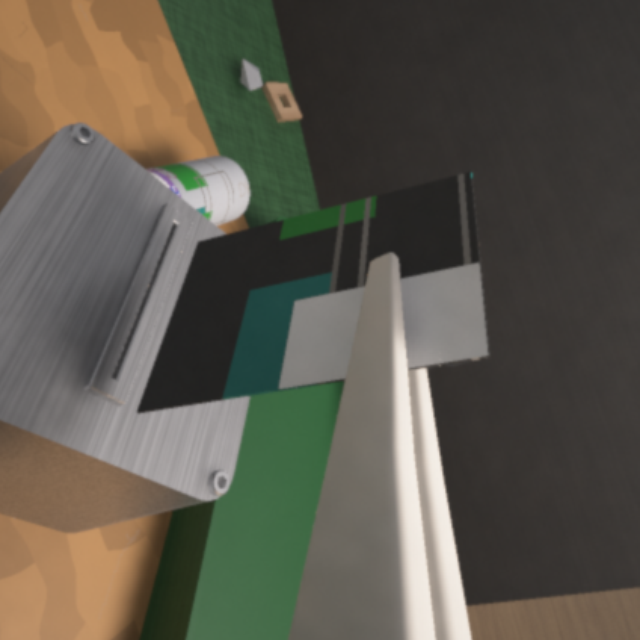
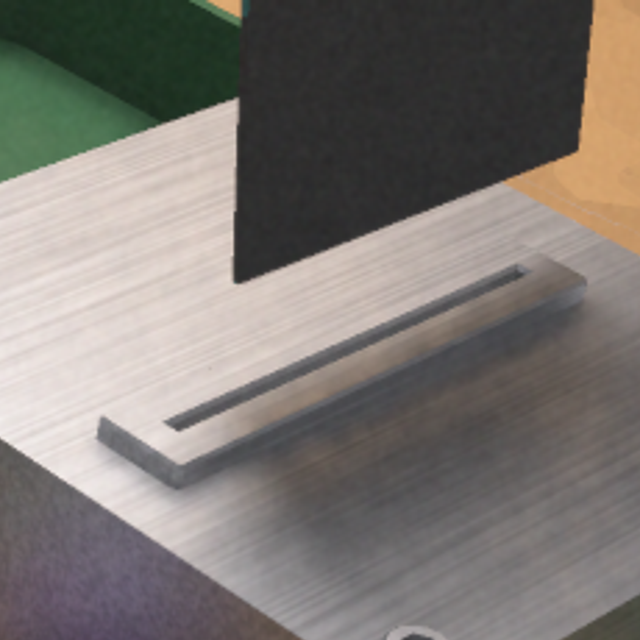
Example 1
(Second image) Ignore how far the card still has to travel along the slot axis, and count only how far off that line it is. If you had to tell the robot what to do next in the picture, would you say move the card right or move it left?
I'd say move it left.

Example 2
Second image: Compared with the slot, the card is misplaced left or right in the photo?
Right

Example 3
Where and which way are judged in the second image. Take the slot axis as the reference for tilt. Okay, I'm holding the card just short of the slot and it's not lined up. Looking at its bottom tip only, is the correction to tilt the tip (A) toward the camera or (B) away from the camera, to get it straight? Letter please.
B

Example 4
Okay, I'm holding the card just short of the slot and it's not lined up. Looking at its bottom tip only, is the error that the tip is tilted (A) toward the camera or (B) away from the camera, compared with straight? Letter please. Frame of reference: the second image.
A

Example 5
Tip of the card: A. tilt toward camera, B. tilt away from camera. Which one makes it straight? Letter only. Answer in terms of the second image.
B

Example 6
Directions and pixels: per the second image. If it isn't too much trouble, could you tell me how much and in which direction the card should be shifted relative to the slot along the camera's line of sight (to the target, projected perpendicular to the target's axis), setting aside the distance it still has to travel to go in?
10.5 mm toward the camera

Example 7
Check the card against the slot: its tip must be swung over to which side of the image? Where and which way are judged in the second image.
Left

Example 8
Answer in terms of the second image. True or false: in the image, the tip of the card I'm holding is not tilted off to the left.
True
